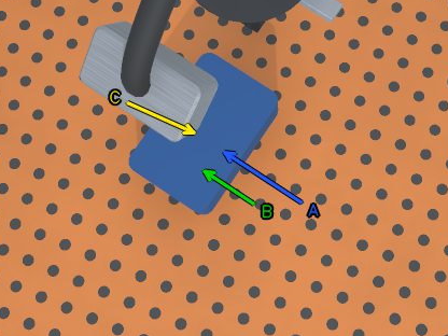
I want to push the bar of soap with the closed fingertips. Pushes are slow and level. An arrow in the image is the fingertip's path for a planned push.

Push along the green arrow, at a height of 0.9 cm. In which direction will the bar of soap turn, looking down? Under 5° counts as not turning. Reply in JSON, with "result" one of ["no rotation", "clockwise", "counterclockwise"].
{"result": "clockwise"}
